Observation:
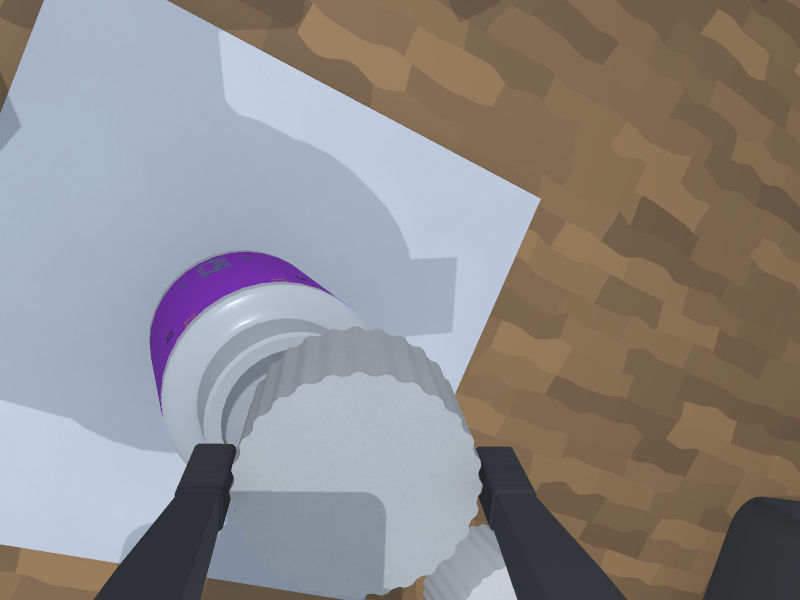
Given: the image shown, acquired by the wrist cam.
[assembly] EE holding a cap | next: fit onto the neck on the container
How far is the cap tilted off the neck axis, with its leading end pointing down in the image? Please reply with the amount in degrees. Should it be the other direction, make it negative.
-1
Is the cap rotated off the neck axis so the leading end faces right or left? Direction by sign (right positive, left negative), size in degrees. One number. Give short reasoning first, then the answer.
Leading end at (354, 426)
20 mm back along its center line: (357, 471)
If it were straight, that would be at (387, 466)
The difference has a component of 29.6 px left
At about 4.95 px/mm, that's 29.6 / 4.95 = 6.0 mm
Its tail end leans asin(6.0 / 20) = 17° that way, so its leading end points right
Answer: 17
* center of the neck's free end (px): (295, 418)
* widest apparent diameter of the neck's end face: 174 px
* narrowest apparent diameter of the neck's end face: 151 px
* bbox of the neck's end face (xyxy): [207, 336, 374, 495]
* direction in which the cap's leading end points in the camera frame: [-0.09, -0.26, 0.96]
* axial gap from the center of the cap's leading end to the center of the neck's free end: 7.1 mm
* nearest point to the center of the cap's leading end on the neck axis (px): (303, 430)
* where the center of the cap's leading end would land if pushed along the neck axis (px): (344, 414)
